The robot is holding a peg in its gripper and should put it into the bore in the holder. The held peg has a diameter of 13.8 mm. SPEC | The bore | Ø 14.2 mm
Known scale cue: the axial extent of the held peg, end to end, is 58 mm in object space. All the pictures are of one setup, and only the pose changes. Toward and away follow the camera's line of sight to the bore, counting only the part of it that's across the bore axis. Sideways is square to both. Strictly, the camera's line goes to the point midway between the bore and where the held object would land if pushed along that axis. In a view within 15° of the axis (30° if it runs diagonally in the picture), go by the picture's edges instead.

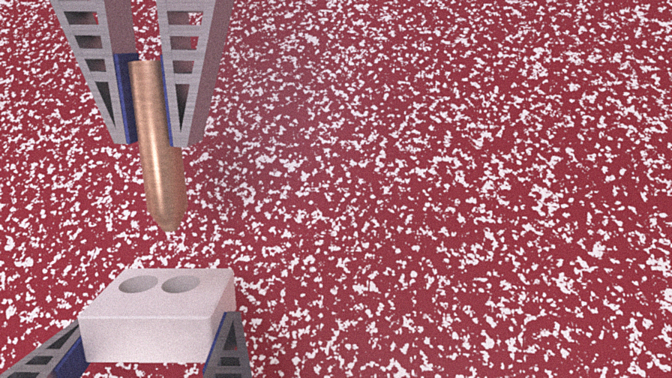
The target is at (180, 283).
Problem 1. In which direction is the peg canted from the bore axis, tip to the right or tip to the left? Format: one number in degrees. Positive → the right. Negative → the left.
0

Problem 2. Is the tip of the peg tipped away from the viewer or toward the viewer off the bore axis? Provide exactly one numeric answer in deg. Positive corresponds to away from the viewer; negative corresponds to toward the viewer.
-5

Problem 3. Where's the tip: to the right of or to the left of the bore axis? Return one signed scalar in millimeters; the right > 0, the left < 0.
-1.4
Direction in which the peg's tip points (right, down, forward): [0.04, 0.98, 0.21]
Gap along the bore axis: 23.1 mm

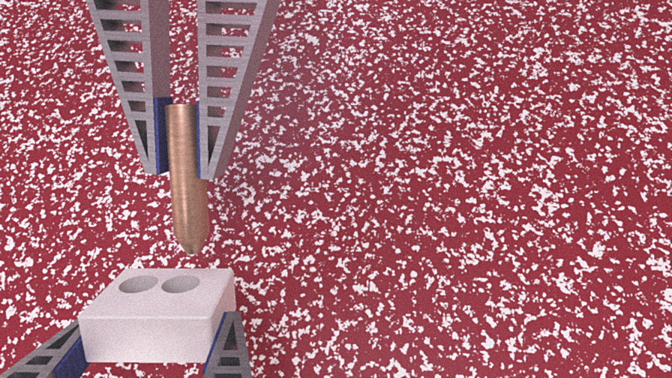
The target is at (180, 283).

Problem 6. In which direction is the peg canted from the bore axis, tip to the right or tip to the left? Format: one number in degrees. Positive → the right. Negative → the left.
-2

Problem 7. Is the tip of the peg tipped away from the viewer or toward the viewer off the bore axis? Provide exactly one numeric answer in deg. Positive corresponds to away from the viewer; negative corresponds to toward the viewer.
-11

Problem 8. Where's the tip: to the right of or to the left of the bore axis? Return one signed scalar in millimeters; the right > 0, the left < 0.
5.7
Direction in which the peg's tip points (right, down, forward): [0.04, 1.00, 0.09]
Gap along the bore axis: 7.3 mm

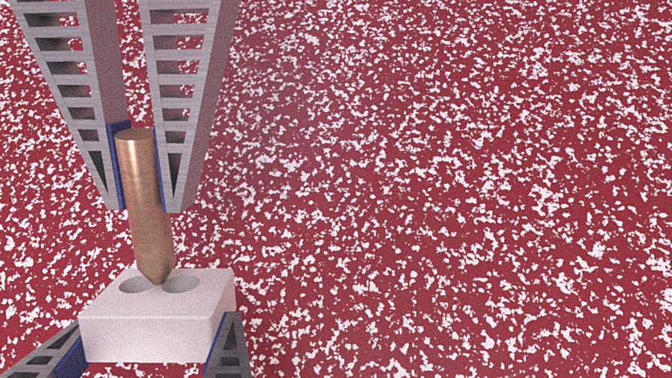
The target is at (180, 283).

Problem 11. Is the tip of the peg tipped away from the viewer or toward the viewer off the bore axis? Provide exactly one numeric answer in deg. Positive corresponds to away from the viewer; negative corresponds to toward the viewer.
8

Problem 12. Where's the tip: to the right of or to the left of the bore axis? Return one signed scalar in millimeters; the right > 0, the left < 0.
-7.6
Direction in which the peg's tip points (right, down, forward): [-0.04, 0.91, 0.42]
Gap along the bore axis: 1.2 mm

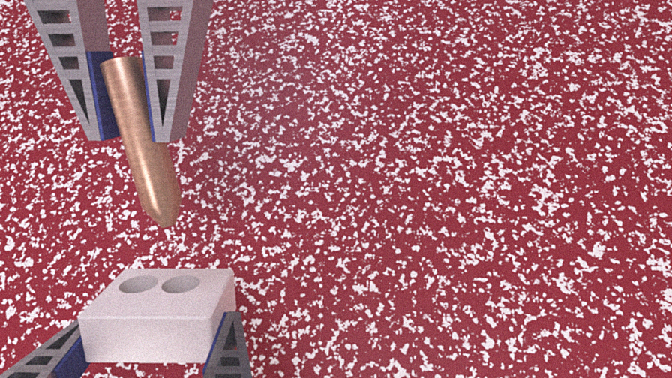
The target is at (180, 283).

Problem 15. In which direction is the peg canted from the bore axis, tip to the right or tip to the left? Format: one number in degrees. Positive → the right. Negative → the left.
9

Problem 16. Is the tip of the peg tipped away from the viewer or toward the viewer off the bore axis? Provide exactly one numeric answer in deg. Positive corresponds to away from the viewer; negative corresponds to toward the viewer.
-13

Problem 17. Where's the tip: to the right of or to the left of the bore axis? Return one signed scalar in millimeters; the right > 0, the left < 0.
-1.8
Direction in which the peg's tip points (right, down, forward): [0.23, 0.96, 0.13]
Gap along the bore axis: 25.1 mm

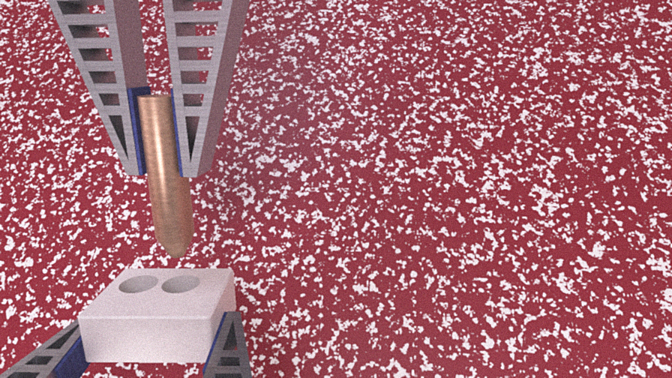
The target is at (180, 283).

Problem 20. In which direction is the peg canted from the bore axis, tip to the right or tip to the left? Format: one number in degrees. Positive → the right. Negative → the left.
0

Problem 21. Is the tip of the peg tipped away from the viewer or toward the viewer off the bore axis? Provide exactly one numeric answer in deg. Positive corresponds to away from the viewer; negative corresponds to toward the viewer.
0

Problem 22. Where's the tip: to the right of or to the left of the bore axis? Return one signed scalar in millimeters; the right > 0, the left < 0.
0.0
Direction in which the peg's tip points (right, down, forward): [0.01, 0.96, 0.29]
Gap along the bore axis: 12.0 mm

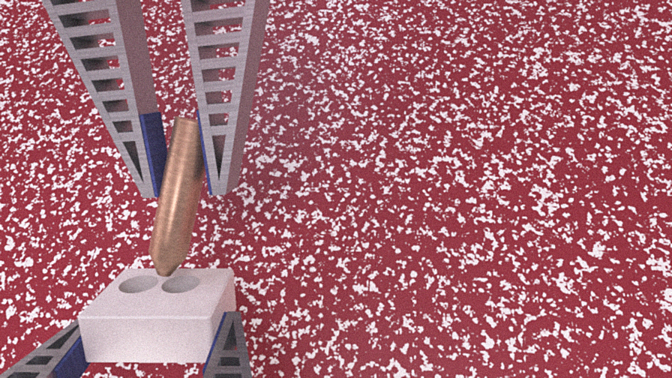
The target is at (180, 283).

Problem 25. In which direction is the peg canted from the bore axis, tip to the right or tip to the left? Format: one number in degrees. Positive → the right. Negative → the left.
-16

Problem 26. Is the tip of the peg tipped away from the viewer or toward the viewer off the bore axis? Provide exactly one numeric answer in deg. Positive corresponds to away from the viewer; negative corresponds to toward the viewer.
-2

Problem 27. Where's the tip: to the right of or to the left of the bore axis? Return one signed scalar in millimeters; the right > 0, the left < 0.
-5.5
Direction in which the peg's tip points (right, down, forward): [-0.24, 0.96, 0.15]
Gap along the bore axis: 5.1 mm

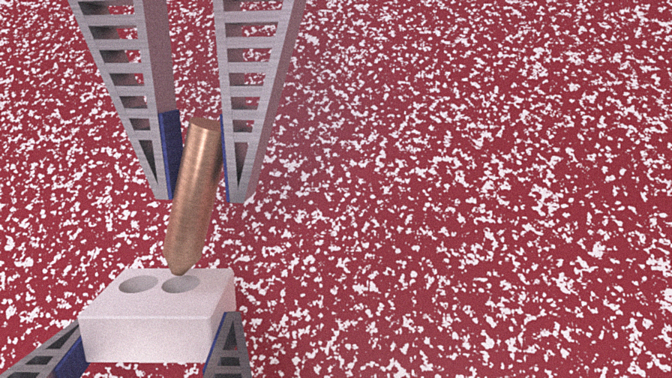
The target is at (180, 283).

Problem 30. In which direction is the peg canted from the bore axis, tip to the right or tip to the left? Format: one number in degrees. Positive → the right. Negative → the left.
-15

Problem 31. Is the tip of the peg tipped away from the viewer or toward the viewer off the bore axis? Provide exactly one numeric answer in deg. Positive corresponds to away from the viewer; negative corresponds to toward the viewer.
10

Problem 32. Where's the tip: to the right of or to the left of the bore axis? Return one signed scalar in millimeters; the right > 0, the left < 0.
-0.6
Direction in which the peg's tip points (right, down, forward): [-0.30, 0.90, 0.33]
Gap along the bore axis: 5.9 mm

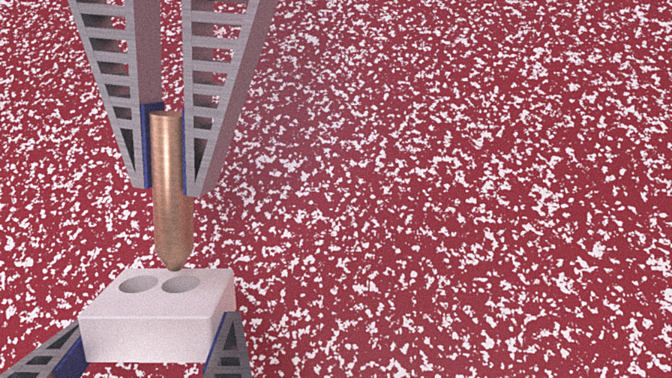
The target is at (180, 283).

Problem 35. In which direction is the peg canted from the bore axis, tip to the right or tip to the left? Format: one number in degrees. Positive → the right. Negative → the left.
-5

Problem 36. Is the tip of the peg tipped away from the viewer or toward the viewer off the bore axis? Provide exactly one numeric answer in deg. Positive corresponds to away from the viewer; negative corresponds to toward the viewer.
2

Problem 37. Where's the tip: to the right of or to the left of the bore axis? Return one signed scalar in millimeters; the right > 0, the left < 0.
-1.5
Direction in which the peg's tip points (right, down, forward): [-0.08, 0.95, 0.30]
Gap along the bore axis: 6.3 mm
